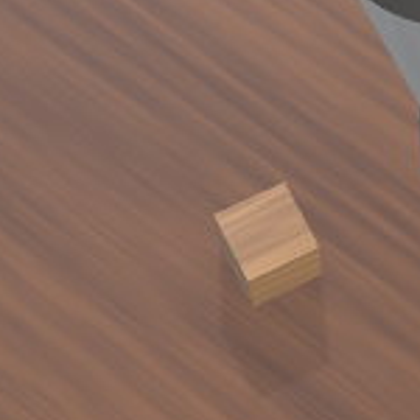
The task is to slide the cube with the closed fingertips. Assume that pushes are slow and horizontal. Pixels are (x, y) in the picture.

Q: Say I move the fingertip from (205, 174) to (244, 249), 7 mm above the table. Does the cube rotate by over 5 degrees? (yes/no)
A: yes
